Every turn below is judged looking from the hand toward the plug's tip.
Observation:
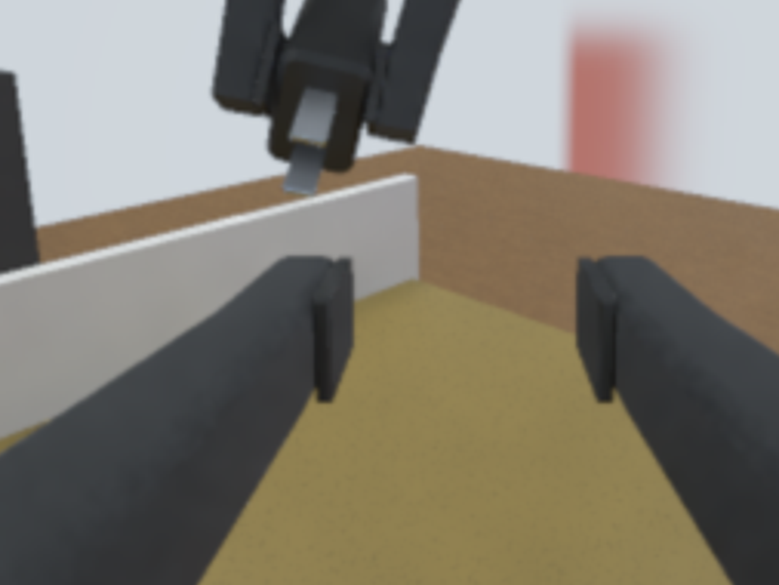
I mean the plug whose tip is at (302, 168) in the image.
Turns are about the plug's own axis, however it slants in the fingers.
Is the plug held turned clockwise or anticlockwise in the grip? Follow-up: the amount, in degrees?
5.2° anticlockwise
